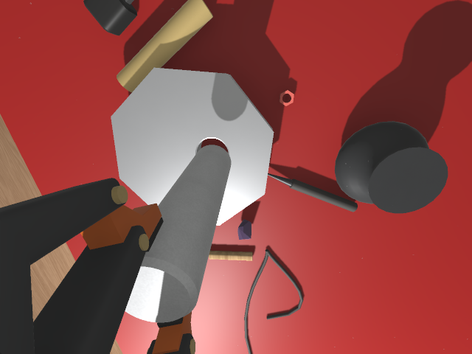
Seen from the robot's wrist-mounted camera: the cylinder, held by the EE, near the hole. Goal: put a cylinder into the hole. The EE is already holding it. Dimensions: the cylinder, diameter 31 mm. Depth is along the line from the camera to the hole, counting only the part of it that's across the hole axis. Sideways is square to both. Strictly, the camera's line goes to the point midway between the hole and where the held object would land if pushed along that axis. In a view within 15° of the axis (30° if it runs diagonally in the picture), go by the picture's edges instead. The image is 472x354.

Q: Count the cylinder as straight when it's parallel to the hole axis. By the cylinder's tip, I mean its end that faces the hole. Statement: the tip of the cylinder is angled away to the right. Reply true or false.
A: false
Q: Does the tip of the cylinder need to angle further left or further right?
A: Further right
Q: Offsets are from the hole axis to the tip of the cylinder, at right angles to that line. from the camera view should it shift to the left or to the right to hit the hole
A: to the left
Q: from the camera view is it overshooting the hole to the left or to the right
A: to the right
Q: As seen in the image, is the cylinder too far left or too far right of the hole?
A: Too far right
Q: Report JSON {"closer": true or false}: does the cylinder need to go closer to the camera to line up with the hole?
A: {"closer": false}
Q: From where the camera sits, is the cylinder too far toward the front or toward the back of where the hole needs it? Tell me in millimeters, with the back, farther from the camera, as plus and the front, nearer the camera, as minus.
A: -4.5 mm
